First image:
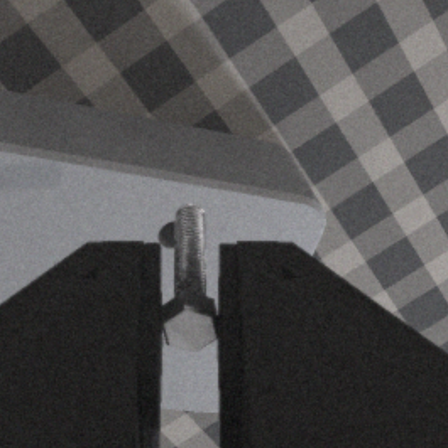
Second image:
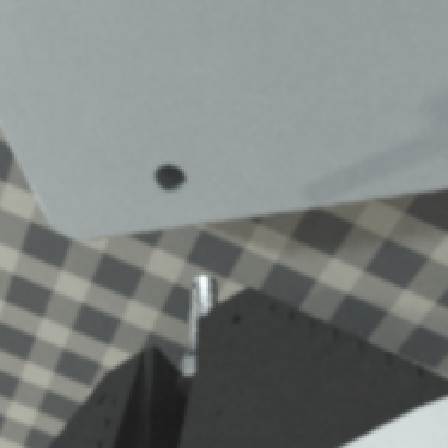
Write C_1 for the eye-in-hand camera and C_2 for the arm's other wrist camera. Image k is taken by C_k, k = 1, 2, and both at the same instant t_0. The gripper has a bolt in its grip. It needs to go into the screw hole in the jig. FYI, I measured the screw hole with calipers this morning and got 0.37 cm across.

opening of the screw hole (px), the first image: (174, 234)
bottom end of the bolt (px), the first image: (190, 215)
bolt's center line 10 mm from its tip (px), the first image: (190, 276)
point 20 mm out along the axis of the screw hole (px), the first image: (221, 351)
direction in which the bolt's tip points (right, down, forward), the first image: [0.00, -0.61, 0.79]
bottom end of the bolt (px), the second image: (205, 285)
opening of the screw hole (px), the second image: (170, 178)
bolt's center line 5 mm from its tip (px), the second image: (204, 311)
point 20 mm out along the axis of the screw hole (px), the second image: (126, 295)
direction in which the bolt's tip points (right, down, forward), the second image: [0.00, -0.61, 0.79]
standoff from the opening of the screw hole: 9.5 mm
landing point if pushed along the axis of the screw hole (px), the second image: (220, 232)
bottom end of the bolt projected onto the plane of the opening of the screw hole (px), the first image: (168, 165)
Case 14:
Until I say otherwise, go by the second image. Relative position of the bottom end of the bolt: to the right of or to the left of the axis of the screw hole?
right
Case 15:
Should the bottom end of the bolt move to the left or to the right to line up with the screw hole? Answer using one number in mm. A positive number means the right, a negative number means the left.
-7.4
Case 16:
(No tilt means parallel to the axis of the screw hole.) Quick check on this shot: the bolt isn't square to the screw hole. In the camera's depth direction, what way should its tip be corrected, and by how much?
Toward the camera, 11°
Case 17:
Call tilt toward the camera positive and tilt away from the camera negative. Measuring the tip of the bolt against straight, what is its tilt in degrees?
-11°
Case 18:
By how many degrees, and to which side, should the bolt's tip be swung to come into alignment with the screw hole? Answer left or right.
8 degrees, right
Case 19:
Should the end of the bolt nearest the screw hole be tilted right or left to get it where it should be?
right
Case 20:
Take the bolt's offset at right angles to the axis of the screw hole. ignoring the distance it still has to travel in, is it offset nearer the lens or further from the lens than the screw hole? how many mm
further from the lens, 5.0 mm
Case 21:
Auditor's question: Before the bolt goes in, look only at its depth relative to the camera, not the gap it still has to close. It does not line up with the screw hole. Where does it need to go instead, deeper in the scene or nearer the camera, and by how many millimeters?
Nearer the camera, 5.0 mm
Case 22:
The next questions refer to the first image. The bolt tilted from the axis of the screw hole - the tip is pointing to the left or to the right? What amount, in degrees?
13 degrees right
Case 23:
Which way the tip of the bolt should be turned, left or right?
It should be turned to the left.
